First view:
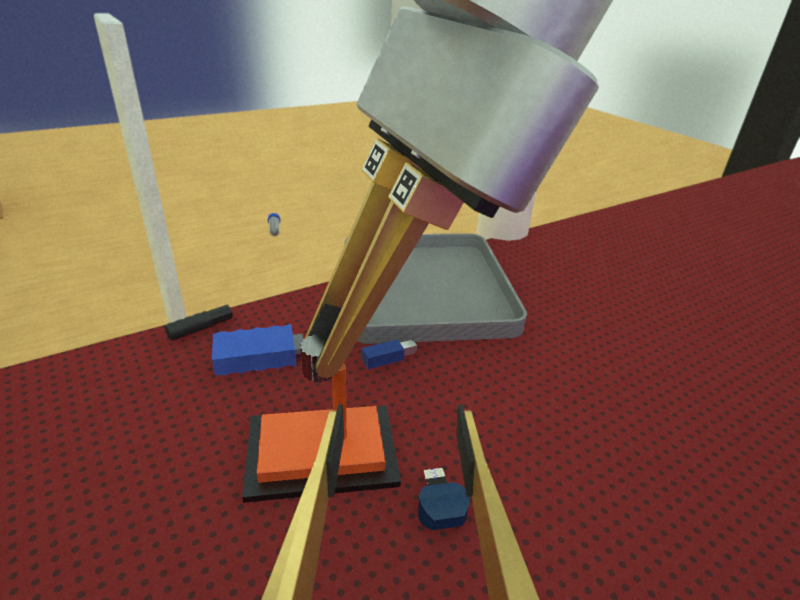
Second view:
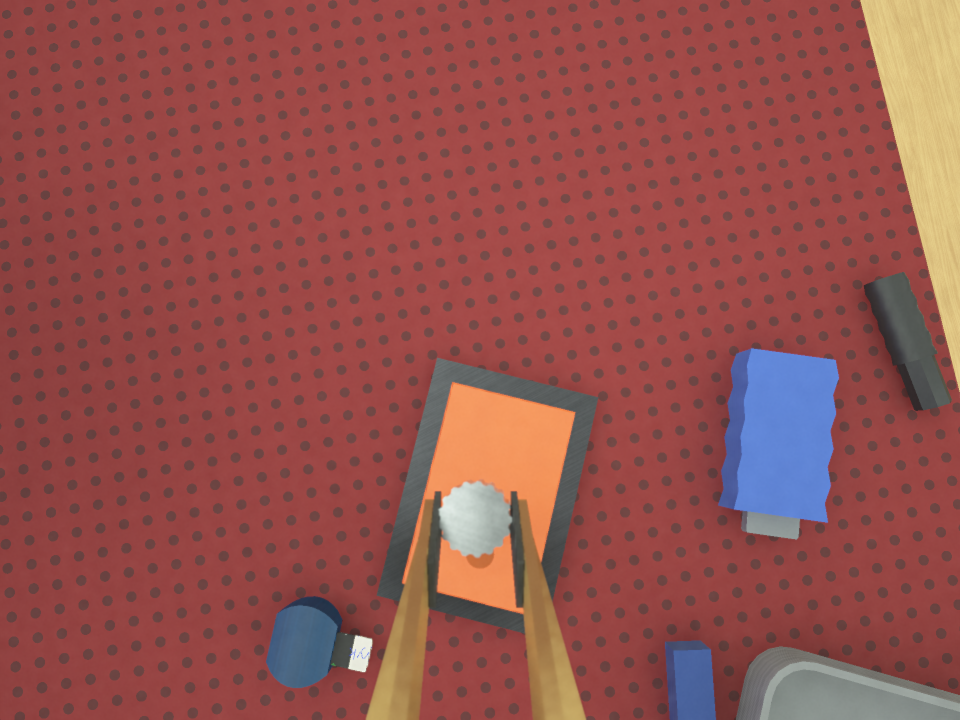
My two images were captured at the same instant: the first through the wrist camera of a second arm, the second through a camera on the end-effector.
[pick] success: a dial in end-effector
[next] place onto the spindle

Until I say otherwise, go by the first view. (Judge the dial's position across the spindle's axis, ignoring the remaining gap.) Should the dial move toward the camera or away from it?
away

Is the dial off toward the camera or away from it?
toward

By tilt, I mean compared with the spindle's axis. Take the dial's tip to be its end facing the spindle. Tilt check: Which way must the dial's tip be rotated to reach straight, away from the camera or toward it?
The tip must be rotated 3° toward the camera.

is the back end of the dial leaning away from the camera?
no

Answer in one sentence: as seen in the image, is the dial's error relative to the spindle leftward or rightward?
Its error is leftward.

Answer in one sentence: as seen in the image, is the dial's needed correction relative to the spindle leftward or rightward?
Its needed correction is rightward.
